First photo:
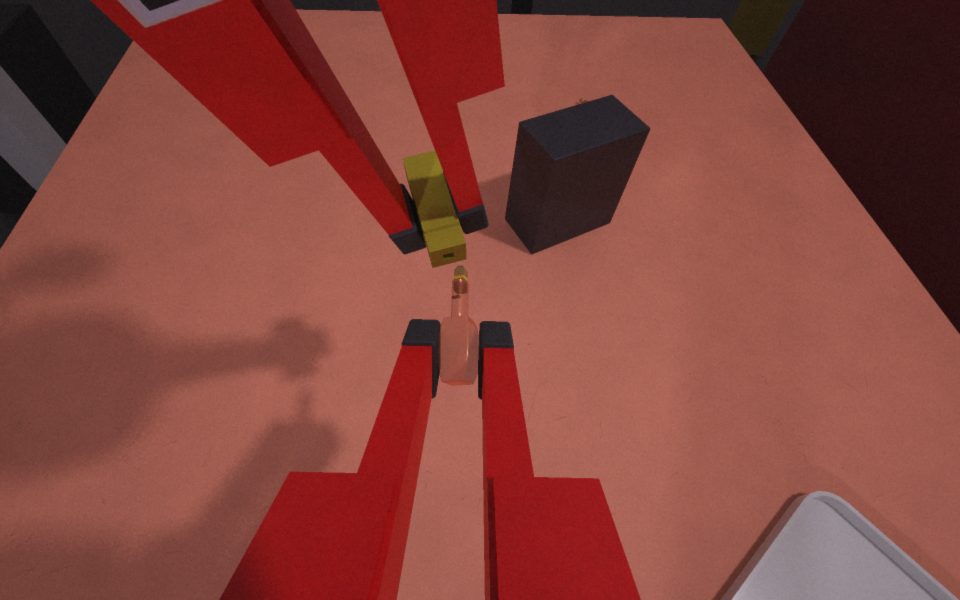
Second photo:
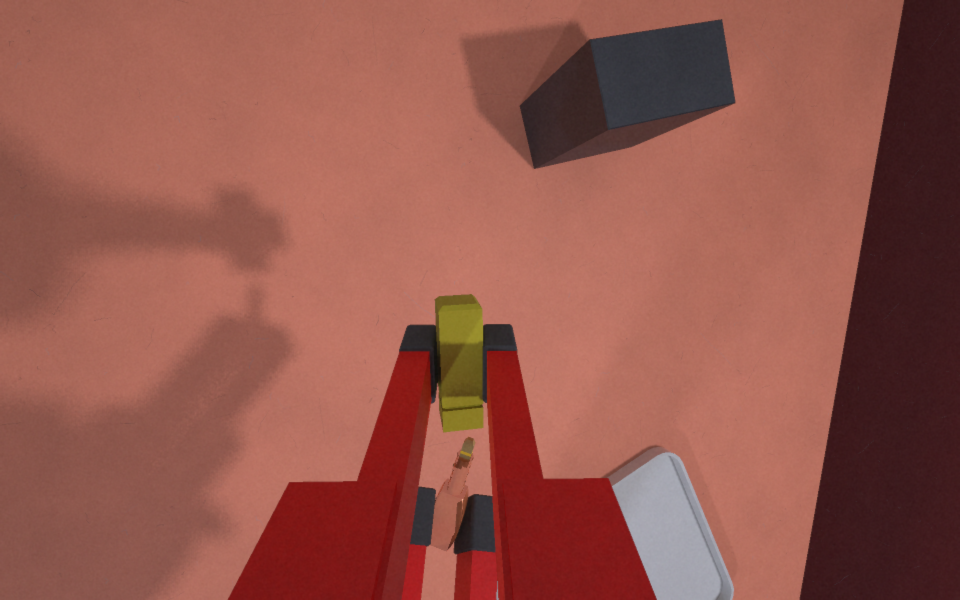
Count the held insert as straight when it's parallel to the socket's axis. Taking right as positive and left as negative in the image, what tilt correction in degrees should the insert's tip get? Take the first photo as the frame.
-17.0°
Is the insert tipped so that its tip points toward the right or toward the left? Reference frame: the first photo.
Its tip points toward the right.
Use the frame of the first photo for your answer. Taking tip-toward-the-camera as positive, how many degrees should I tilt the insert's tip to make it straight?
2.7 degrees
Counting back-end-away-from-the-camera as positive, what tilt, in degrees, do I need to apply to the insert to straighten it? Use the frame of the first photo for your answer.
2.7 degrees
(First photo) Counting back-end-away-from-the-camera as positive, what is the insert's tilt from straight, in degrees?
-2.7 degrees
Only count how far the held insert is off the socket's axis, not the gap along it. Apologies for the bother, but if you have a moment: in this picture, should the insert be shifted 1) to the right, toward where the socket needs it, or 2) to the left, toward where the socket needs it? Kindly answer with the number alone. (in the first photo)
2
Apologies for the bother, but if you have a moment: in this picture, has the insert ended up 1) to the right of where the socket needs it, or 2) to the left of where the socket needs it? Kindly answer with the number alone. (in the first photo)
1
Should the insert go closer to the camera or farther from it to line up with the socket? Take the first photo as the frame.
Farther
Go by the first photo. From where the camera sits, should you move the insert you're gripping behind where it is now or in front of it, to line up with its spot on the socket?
Behind
